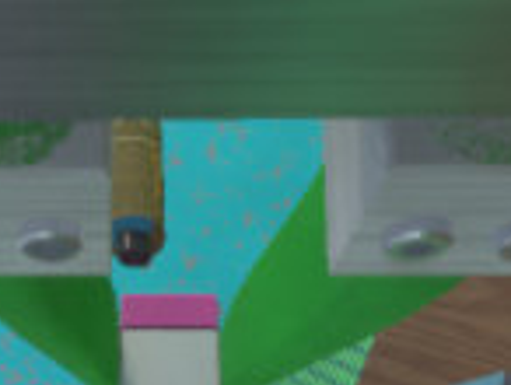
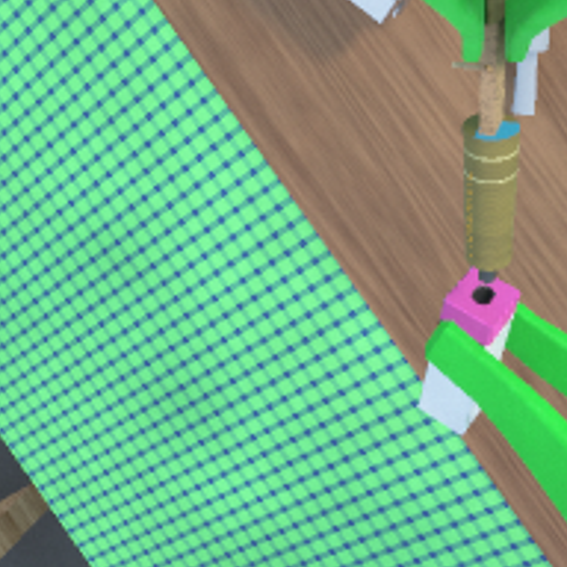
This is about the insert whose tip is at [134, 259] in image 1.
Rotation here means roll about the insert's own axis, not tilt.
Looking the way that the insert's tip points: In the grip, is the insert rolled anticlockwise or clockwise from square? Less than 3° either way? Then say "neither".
clockwise
